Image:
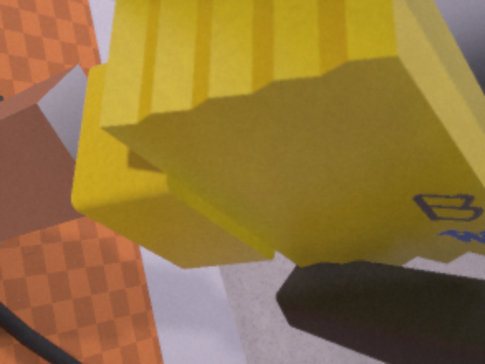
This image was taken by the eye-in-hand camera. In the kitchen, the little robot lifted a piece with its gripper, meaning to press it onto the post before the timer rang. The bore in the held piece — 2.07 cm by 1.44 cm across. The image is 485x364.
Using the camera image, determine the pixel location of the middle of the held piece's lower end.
x=139, y=172
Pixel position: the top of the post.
x=92, y=135
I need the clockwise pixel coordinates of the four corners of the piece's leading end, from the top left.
x=88, y=63, x=193, y=145, x=186, y=272, x=67, y=207
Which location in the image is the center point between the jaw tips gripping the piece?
x=218, y=142
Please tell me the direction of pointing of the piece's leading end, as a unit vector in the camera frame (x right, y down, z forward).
[-0.77, 0.20, 0.60]
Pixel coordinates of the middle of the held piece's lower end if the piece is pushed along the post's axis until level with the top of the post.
x=90, y=188
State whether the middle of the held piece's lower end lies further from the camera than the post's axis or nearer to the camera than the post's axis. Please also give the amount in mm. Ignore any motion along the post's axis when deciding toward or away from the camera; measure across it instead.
nearer, 5 mm
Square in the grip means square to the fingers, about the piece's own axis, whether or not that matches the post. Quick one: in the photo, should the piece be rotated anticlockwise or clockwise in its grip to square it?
It should be rotated clockwise in its grip.
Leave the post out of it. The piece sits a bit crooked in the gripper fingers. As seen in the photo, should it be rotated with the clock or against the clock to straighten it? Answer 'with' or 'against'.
with
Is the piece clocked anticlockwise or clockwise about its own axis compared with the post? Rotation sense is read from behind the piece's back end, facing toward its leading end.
anticlockwise
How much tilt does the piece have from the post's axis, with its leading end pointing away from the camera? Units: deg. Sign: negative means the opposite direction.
-1
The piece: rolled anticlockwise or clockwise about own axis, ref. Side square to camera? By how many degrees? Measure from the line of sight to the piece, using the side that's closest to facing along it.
clockwise, 29°
